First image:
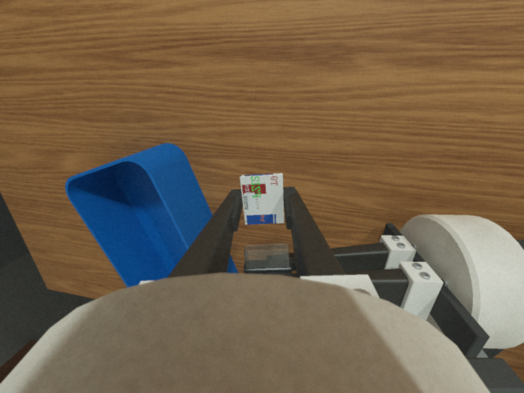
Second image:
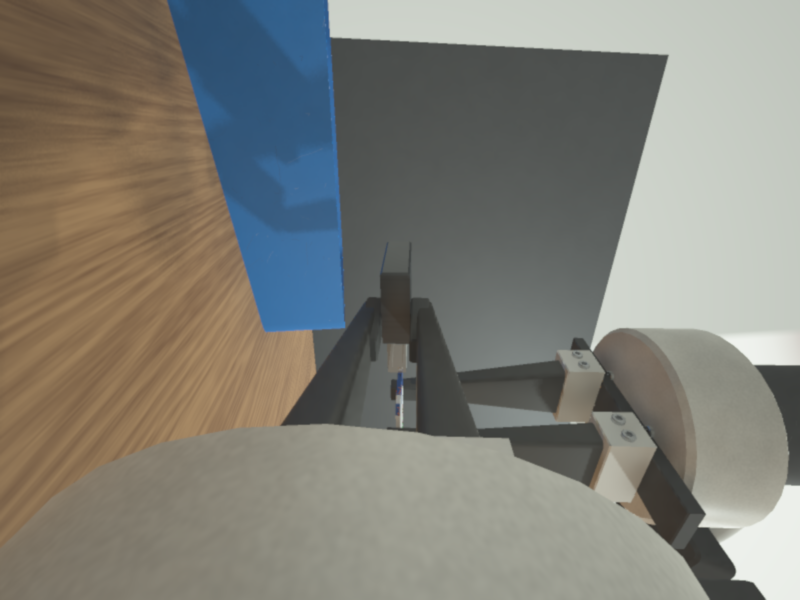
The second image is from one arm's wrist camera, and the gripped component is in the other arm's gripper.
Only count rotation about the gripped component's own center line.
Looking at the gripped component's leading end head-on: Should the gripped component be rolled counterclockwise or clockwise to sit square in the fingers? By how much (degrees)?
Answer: 0.0°
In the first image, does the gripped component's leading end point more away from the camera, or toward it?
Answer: away
